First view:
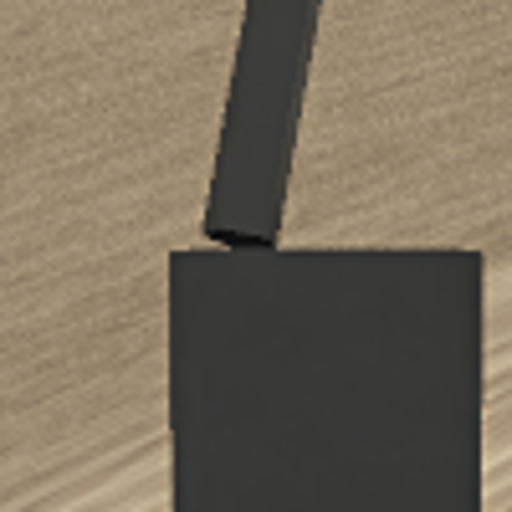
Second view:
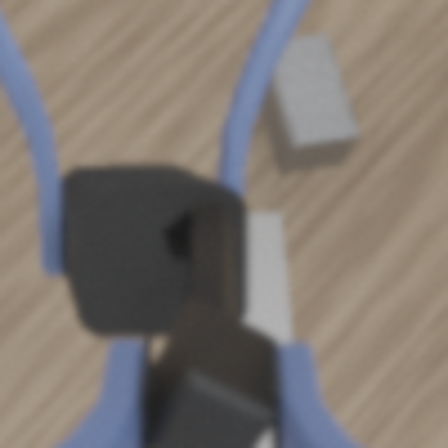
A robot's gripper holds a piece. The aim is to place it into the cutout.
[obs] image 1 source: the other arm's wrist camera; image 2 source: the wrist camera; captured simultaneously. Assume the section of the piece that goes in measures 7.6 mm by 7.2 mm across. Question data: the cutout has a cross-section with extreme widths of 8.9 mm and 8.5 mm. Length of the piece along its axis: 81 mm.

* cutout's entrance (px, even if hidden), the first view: (279, 252)
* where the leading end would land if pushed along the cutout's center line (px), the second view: (210, 220)
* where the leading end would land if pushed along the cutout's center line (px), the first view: (239, 251)
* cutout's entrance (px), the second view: (188, 238)
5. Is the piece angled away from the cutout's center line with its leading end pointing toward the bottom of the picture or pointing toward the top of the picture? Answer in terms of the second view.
up
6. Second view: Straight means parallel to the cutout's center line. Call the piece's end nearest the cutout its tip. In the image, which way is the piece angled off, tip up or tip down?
Tip up
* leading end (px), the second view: (211, 221)
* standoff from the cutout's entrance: 1.1 mm
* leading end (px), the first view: (239, 240)
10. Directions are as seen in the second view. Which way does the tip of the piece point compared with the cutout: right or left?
Right
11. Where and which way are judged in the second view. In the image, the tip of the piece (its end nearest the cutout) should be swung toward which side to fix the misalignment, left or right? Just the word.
left
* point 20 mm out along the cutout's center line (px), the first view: (279, 53)
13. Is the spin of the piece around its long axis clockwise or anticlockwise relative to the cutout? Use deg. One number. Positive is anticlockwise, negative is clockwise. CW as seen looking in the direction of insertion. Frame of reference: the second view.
-28
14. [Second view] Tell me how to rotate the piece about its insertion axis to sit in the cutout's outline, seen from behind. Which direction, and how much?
Counterclockwise, 28 degrees
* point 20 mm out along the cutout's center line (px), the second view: (207, 253)
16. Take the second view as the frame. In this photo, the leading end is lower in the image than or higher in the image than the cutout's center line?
higher
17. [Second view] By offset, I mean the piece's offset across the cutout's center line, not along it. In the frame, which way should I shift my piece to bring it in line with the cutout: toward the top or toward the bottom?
bottom
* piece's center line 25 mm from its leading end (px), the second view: (210, 269)
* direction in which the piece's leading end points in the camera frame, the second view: [-0.02, -0.39, 0.92]
